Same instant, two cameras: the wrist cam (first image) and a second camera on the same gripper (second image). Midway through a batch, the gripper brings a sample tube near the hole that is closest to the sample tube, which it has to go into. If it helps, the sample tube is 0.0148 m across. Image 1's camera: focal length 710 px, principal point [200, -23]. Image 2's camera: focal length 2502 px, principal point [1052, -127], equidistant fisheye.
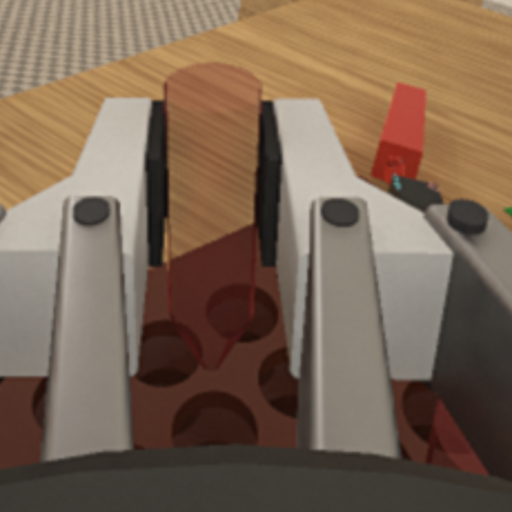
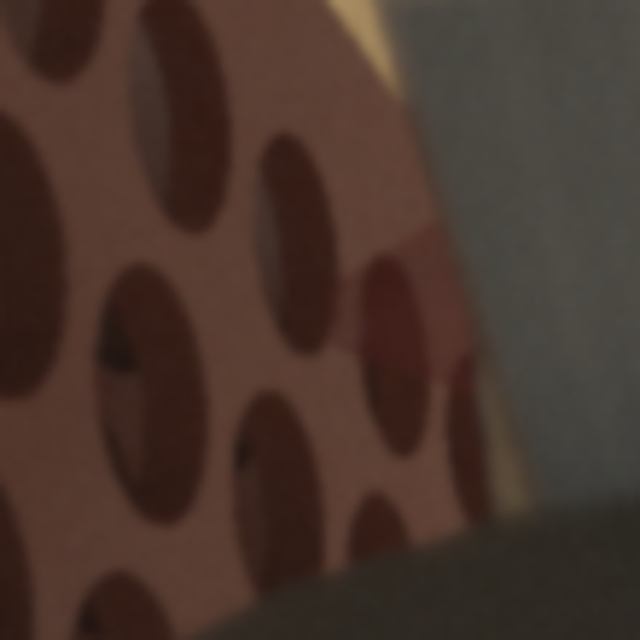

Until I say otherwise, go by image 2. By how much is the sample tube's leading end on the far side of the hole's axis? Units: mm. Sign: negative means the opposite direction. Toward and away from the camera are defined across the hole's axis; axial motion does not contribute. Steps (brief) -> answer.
Image 2: leading end at [335, 317], hole at [154, 395]
Image 1: leading end at [210, 362], hole at [214, 430]
Let g be the gap along the axis, d the offset away from image 2's camera, and s the offset downward in image 2
s ≈ -3.6 mm
In image 2 it looks 11.2 mm out along the axis: 0.9 g + 0.43 d + 0.01 s = 11.2
In image 1 it looks -1.0 mm across the axis (right is positive): 0.51 d + 0.86 s = -1.0
Solving: g = 10.5 mm, d = 4.1 mm
So: 4.1
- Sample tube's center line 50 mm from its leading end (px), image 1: [212, 127]
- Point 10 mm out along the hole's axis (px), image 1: [215, 391]
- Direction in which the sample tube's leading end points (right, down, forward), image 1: [0.00, 0.93, 0.37]
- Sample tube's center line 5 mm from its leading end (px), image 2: [414, 308]
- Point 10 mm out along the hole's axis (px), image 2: [309, 381]
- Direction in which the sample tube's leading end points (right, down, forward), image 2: [-0.99, 0.14, 0.06]
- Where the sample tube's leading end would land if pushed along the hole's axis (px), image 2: [176, 332]
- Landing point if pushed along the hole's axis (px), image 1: [210, 402]
